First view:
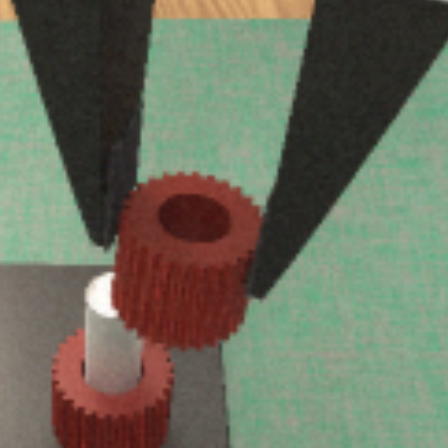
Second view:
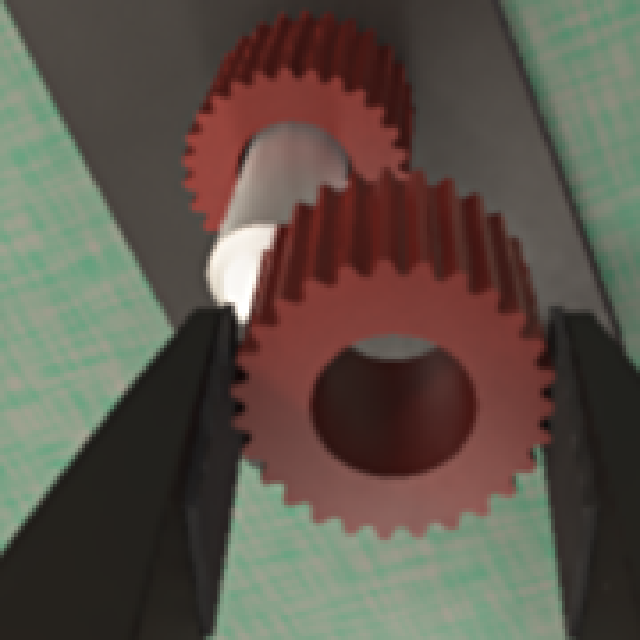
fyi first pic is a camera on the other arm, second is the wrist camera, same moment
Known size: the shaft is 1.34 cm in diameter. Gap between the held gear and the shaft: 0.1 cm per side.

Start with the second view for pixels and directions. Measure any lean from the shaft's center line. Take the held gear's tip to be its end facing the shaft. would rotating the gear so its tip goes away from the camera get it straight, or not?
no

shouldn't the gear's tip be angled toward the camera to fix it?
yes

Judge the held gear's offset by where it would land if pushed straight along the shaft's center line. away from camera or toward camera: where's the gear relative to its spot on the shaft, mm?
toward camera, 2.7 mm

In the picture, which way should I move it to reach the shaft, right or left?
left

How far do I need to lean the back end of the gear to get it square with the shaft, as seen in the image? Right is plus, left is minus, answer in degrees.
-1.7°

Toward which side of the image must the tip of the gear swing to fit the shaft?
Right

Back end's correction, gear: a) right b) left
b
